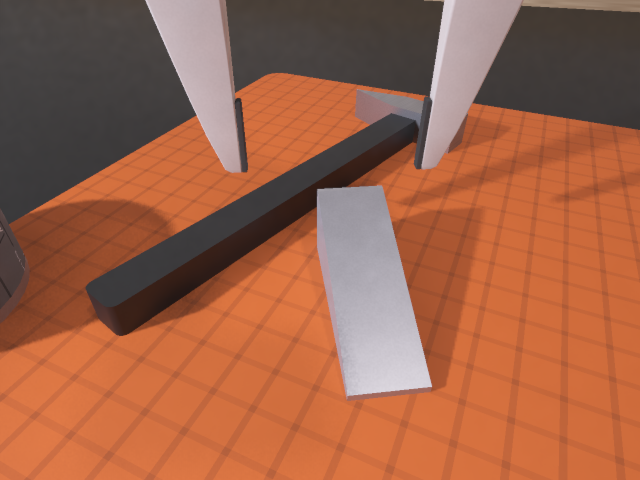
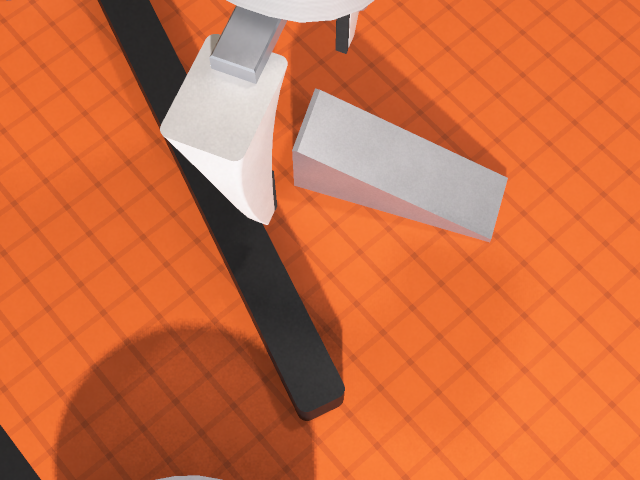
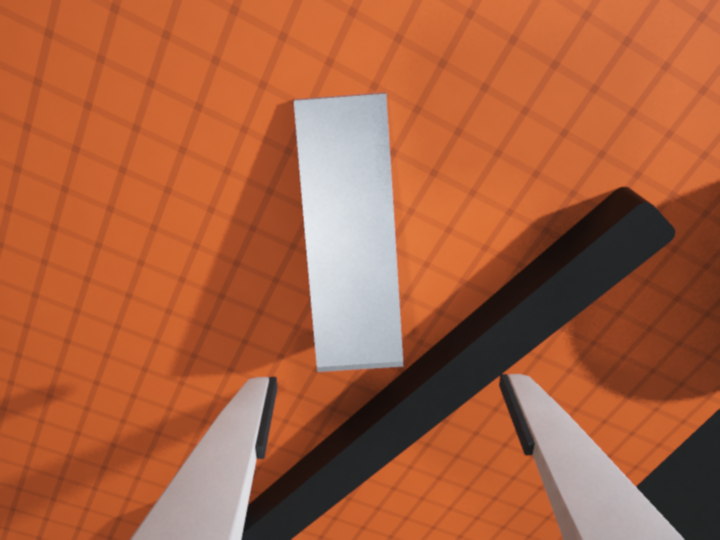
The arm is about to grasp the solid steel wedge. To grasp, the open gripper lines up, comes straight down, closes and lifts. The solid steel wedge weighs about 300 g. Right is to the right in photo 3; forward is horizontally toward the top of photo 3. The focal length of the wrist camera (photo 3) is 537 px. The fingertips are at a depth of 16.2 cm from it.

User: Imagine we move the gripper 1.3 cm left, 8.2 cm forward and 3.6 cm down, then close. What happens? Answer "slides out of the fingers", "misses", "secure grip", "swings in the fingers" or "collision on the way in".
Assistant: misses

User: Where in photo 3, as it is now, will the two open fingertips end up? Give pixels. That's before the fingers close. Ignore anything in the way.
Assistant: (229, 78) and (459, 76)

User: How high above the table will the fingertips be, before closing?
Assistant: 0.6 cm
